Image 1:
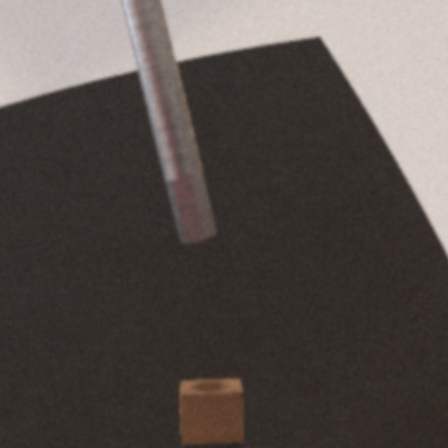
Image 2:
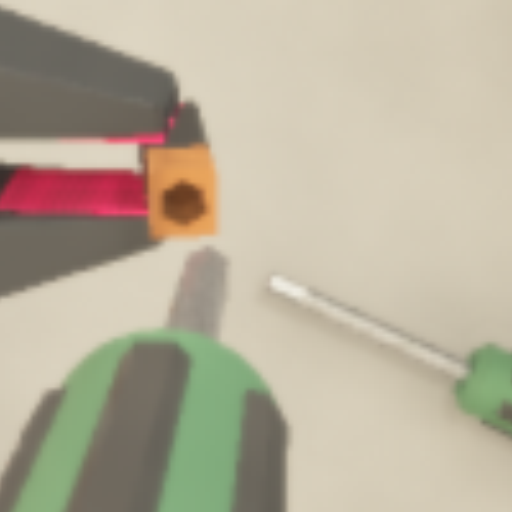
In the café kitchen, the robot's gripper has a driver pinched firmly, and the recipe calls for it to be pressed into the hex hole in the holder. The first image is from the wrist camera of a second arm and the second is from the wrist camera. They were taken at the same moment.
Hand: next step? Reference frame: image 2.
Tilt the driver's rear end 6° right and 12° away from the camera, pivoting on its tip. Roll it 9° counterclockwise, as seen from its rear end. Shift the driver 1.1 mm left and 0.8 mm away from the camera. Then slide it straight in.
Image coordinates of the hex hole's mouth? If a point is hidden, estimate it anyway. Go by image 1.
[210, 386]
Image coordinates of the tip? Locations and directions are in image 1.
[199, 239]
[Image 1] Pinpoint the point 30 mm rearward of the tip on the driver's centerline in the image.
[153, 50]
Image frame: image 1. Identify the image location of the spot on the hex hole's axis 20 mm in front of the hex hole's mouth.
[206, 259]
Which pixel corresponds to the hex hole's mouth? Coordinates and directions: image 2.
[183, 203]
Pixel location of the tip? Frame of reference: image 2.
[207, 268]
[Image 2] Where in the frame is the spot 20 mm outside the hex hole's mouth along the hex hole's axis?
[197, 266]
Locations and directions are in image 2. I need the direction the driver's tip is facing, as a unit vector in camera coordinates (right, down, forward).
[0.13, -0.23, 0.96]
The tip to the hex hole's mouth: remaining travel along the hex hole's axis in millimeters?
23.1 mm
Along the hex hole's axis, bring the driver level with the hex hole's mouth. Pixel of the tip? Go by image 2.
[190, 196]
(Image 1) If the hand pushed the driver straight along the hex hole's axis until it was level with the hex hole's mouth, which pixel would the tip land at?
[204, 385]
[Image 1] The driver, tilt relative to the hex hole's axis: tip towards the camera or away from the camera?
away
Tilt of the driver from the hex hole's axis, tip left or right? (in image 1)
right
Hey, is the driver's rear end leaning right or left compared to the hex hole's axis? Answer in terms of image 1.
left
